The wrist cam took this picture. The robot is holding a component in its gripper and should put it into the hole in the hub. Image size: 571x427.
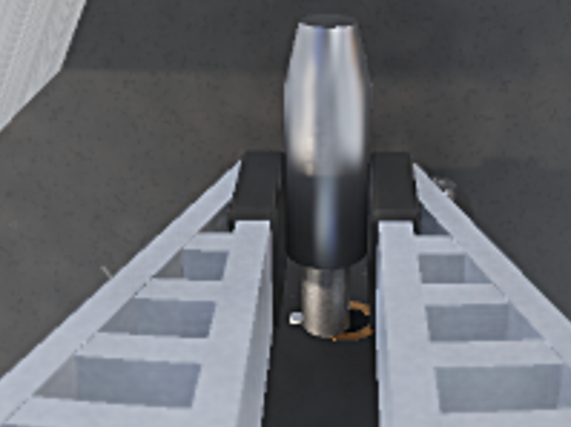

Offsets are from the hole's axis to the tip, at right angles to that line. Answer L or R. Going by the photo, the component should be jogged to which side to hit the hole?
R
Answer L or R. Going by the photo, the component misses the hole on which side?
L
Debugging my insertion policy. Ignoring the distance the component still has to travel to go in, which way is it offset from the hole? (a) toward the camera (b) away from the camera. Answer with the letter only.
a
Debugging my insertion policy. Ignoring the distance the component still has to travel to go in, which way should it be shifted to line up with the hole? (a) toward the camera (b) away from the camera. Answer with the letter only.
b
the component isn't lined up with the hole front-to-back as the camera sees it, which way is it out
forward, toward the camera
